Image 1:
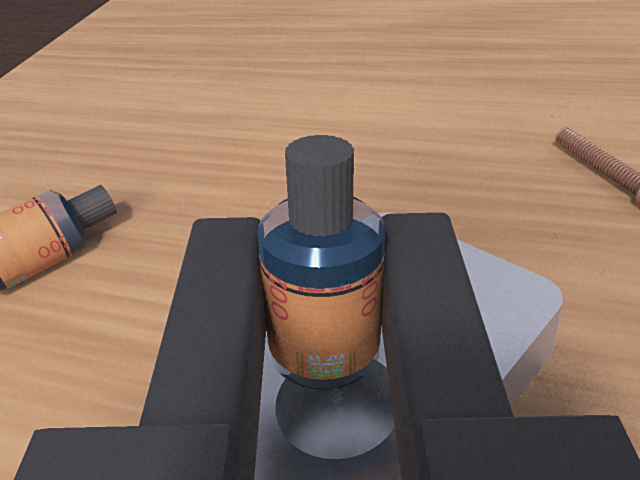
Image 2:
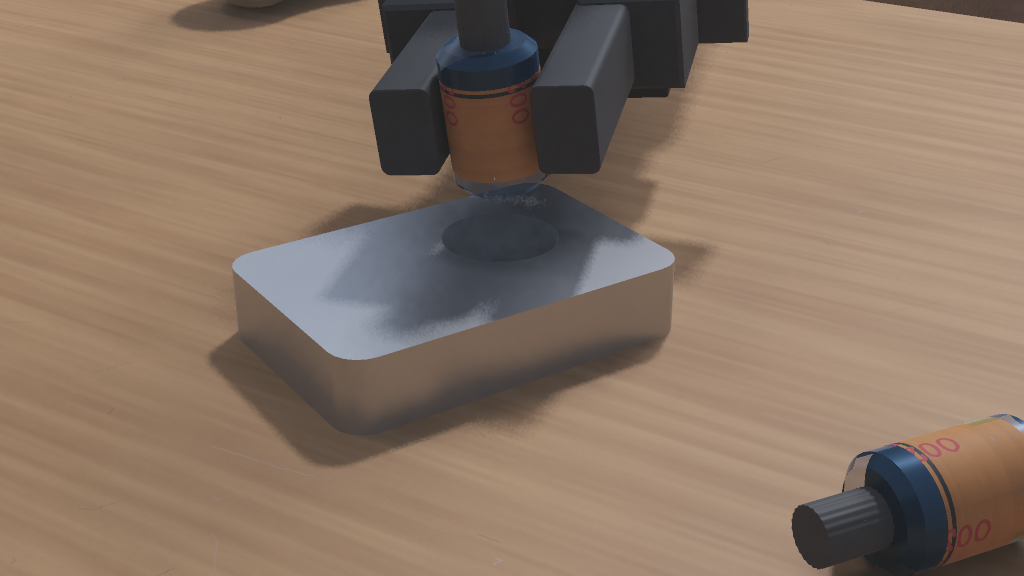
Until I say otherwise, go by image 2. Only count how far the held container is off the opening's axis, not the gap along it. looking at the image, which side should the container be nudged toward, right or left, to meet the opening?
left
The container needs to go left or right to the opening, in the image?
Left
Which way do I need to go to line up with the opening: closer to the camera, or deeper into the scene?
Deeper into the scene.
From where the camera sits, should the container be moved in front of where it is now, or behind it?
behind
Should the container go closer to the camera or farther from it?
Farther
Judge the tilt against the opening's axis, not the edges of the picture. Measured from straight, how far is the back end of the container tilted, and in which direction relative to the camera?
4°, toward the camera
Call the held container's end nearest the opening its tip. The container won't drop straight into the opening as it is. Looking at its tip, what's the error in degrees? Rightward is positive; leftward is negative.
+7°
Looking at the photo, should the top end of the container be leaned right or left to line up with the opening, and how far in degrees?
Right, 7°
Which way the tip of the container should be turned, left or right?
It should be turned to the left.
